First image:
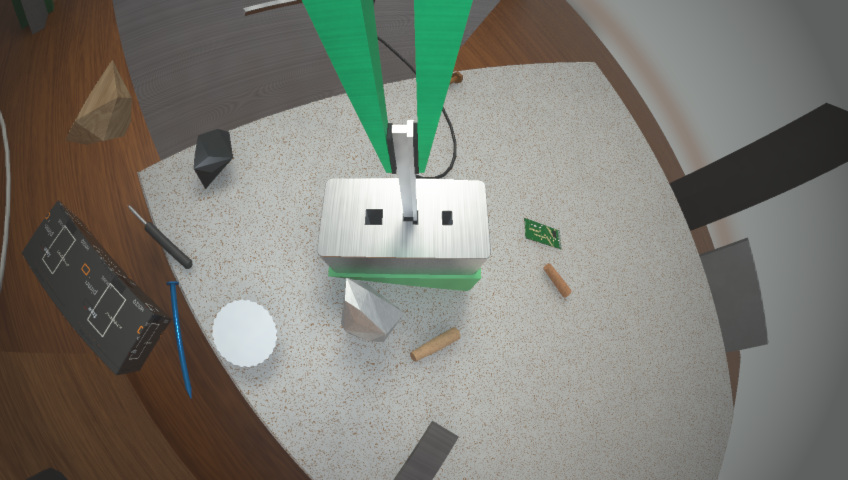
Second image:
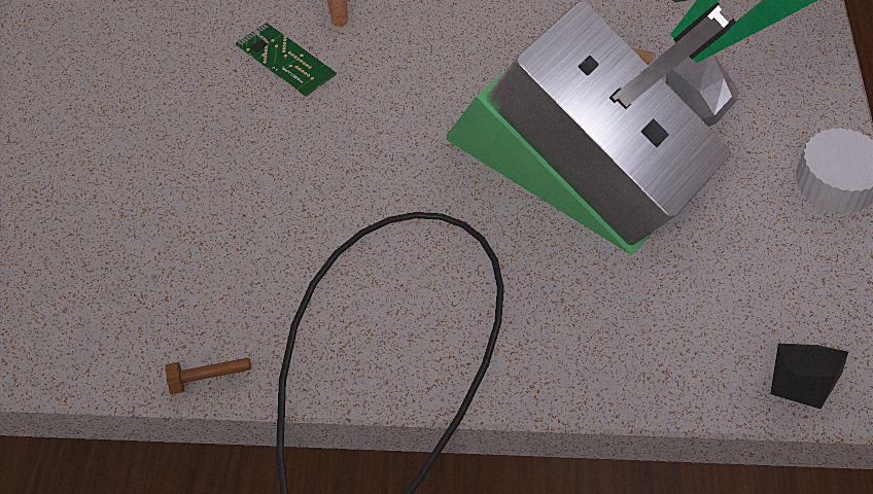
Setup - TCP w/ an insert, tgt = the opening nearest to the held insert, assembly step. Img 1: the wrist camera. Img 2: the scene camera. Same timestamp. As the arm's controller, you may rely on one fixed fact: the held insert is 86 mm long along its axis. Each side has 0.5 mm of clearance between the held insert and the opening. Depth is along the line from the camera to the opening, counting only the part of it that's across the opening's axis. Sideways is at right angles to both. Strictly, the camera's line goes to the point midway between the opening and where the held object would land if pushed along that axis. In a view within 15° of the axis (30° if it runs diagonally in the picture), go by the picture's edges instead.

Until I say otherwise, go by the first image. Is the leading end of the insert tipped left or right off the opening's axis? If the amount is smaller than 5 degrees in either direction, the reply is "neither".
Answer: neither
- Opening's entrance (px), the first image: (410, 217)
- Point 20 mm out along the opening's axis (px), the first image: (410, 203)
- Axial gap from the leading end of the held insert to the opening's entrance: 2.4 mm
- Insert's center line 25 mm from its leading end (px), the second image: (648, 77)
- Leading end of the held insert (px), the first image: (410, 214)
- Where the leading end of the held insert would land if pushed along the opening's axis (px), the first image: (410, 215)
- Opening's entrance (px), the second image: (621, 99)
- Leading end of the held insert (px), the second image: (622, 98)
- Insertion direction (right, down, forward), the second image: [-0.31, 0.32, 0.90]
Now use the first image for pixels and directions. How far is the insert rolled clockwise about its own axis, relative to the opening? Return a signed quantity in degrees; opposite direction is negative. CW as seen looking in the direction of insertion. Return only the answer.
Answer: 0.0
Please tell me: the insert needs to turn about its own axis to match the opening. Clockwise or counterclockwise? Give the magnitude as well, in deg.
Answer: 0.0 degrees
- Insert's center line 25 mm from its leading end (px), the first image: (408, 196)
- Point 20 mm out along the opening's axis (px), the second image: (640, 81)
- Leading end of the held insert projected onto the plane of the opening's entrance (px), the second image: (620, 100)
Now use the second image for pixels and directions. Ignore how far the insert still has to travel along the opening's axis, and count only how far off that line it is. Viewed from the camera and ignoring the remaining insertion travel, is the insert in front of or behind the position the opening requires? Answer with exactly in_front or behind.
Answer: in_front
